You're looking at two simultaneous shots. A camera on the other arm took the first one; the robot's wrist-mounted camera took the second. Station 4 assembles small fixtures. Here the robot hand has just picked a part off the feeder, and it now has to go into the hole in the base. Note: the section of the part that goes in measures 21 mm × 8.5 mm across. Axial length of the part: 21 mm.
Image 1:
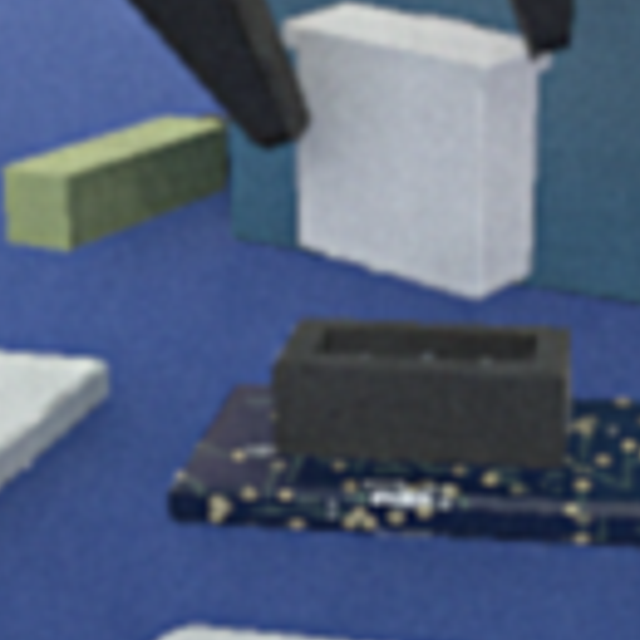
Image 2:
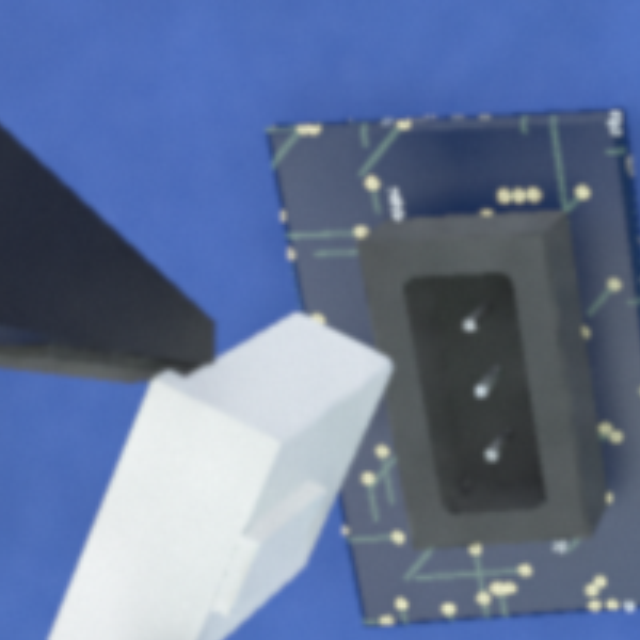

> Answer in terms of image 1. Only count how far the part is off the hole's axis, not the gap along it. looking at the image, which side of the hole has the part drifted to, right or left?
left

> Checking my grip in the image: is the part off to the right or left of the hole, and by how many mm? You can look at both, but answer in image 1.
Left, 1.3 mm

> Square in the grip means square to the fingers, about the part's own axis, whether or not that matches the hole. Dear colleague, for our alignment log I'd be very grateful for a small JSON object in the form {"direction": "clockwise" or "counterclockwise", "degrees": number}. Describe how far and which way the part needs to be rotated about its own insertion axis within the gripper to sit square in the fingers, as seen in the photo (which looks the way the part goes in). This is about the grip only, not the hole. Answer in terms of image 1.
{"direction": "counterclockwise", "degrees": 31}

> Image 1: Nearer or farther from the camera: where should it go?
farther

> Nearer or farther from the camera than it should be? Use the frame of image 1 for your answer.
nearer

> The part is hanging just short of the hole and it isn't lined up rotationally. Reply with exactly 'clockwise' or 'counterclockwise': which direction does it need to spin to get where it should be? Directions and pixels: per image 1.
counterclockwise

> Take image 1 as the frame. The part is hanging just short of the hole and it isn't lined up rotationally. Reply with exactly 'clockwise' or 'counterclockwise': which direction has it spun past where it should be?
clockwise

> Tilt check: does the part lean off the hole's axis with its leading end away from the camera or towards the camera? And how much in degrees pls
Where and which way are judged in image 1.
Away, 6°

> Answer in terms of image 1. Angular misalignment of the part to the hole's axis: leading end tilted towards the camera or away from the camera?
Away

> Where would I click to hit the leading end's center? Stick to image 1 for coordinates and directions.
[412, 259]

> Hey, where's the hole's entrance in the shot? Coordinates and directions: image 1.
[426, 343]

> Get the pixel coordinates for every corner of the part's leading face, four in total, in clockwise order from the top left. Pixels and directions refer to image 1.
[296, 246], [354, 221], [533, 272], [476, 301]

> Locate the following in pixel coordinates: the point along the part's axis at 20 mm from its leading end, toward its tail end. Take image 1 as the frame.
[414, 46]

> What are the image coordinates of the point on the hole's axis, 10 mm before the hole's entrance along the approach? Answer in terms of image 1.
[427, 246]

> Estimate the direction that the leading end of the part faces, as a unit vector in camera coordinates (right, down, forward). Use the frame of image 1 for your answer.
[0.01, 0.90, 0.43]

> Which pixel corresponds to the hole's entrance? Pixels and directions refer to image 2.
[476, 396]

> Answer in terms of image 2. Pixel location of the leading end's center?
[298, 444]

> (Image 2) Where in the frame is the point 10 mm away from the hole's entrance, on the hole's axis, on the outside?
[446, 430]

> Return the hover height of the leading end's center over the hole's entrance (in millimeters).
11.7 mm

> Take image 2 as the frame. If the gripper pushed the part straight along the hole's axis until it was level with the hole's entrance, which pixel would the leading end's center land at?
[344, 402]

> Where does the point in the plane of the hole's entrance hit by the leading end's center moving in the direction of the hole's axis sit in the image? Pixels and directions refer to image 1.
[411, 379]

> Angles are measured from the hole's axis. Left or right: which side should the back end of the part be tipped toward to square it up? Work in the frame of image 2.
Right

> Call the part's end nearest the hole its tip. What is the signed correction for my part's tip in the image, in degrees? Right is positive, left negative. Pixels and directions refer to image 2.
-6°

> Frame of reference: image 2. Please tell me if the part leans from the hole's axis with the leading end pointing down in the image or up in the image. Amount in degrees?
Up, 1°
